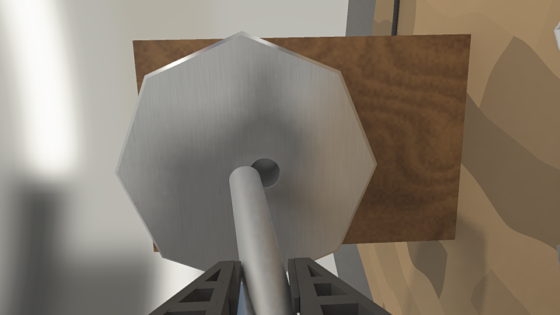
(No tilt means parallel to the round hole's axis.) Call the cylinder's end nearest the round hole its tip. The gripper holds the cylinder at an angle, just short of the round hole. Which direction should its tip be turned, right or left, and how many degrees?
Right, 9 degrees
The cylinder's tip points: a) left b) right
a
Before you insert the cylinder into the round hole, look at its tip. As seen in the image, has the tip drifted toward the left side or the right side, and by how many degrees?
The left side, 9 degrees
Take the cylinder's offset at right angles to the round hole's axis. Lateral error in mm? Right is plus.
-8.8 mm
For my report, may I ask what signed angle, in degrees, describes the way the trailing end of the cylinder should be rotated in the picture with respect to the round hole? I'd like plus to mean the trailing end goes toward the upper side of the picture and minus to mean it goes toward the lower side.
+17°
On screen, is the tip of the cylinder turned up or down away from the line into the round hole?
up
